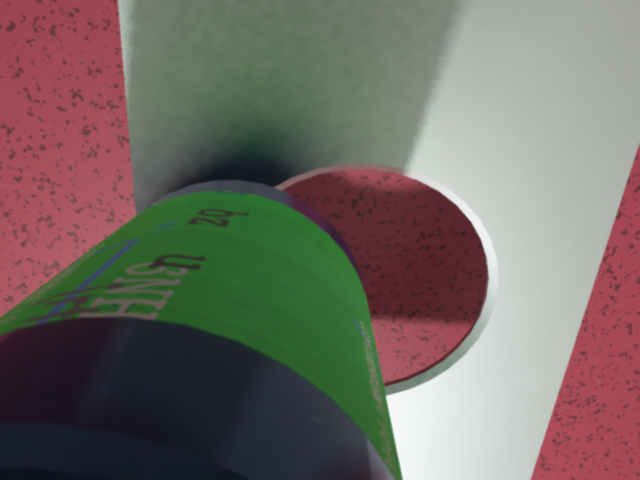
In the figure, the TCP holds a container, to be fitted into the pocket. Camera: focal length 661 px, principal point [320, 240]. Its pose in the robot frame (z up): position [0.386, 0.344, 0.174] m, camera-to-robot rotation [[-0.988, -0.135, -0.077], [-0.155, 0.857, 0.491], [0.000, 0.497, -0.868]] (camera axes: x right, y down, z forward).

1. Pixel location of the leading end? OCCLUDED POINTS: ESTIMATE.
[234, 308]

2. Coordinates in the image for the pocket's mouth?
[356, 293]

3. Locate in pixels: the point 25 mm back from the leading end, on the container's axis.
[218, 352]

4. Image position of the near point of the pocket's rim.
[368, 172]

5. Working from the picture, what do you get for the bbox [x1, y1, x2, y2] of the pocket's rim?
[224, 172, 489, 393]

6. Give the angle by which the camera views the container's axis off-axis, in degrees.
21

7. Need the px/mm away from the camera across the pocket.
3.4

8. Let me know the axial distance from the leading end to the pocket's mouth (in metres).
0.0108

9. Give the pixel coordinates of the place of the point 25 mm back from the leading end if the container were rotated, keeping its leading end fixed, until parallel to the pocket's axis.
[220, 383]

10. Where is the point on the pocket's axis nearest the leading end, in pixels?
[358, 320]

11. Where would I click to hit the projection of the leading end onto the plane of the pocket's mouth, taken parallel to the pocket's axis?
[239, 282]

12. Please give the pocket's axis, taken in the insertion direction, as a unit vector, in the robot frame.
[0.00, 0.00, -1.00]

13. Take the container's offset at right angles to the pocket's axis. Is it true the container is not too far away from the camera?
Yes

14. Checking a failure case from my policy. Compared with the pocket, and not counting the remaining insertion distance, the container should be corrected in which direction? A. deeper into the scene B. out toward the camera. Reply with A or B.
A

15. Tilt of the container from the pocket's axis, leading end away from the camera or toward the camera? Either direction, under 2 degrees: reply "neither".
Away

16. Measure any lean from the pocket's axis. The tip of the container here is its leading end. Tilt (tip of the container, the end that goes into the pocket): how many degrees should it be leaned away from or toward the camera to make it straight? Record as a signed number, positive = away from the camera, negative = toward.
-16°

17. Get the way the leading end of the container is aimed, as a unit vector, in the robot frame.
[-0.04, 0.27, -0.96]

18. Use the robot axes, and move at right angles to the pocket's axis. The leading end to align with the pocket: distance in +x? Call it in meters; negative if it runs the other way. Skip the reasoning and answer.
-0.0287
